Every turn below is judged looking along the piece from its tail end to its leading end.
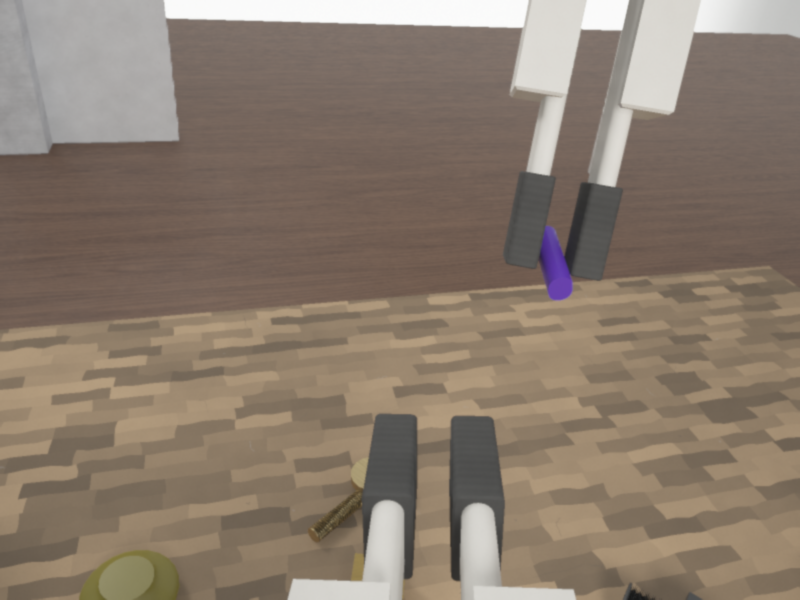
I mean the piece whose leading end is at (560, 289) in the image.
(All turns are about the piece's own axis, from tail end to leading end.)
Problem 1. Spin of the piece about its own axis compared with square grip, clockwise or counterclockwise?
Clockwise
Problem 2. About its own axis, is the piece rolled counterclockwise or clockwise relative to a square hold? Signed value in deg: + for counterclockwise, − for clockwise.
-12.5
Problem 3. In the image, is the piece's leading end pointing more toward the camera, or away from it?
Toward
